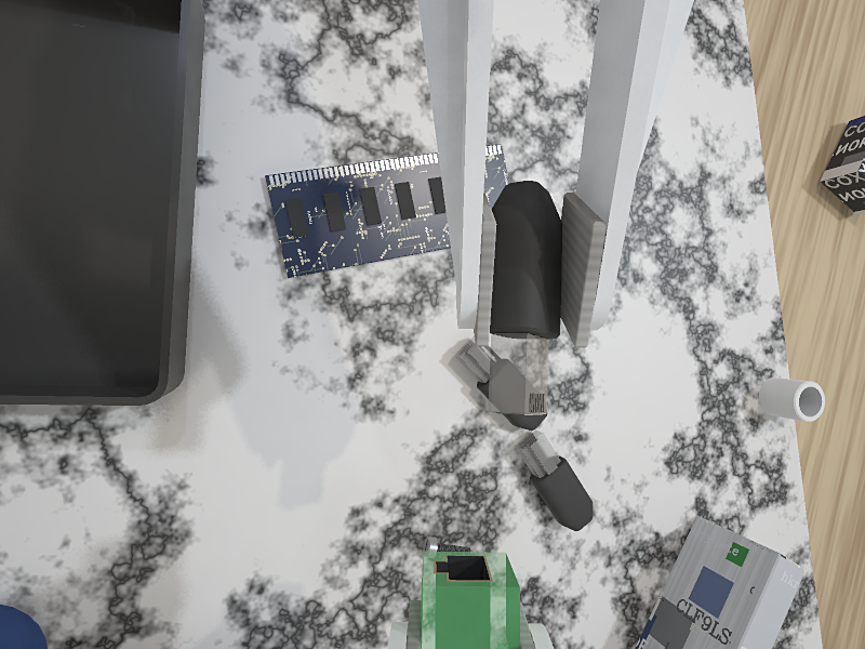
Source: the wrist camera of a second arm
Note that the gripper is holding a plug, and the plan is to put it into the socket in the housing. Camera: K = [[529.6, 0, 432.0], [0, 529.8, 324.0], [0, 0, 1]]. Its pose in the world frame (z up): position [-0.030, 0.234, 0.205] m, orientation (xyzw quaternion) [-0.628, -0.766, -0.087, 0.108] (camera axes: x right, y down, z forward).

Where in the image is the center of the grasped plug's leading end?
(519, 413)
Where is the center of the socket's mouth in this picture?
(467, 567)
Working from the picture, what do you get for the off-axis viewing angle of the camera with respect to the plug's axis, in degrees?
87°
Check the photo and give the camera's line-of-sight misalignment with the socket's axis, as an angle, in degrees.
71°
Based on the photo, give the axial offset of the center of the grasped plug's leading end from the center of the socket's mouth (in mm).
27.8 mm
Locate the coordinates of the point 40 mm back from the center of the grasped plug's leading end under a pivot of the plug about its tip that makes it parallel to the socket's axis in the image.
(519, 208)
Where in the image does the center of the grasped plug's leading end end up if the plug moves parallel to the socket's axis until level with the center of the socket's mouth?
(520, 565)
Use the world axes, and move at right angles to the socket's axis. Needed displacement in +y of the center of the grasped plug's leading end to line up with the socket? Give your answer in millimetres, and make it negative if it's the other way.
-9.7
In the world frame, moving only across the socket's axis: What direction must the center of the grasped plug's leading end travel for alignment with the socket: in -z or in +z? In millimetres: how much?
-z, 1.4 mm
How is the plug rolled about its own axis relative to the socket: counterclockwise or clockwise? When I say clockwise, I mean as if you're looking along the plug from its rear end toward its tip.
Clockwise
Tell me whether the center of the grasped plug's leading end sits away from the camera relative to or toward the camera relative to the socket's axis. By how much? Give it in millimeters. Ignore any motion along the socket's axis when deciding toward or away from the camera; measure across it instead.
Away, 2.5 mm
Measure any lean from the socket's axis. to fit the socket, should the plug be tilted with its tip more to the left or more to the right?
right
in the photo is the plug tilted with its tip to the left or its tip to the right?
left
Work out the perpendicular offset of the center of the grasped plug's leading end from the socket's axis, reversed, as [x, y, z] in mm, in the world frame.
[1.7, -9.7, -1.4]
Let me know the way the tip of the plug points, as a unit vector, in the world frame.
[0.99, 0.11, 0.09]
